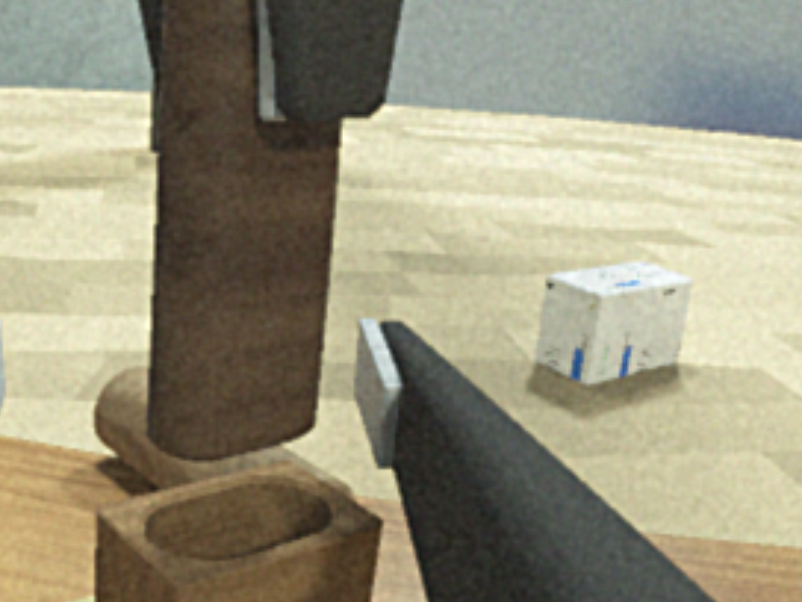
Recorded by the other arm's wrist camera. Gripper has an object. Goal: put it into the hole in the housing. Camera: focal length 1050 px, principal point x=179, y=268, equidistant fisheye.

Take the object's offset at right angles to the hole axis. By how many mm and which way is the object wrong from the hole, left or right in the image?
1.9 mm left

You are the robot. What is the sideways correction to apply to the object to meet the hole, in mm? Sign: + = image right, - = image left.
+1.9 mm

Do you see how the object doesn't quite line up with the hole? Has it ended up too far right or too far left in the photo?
It's ended up too far left.

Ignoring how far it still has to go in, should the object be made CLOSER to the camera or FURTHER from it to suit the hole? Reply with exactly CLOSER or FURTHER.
CLOSER

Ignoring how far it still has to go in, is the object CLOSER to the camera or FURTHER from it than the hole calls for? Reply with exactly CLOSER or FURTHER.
FURTHER

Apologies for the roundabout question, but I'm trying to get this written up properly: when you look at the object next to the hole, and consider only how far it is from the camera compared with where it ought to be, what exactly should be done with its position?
Move it closer to the camera
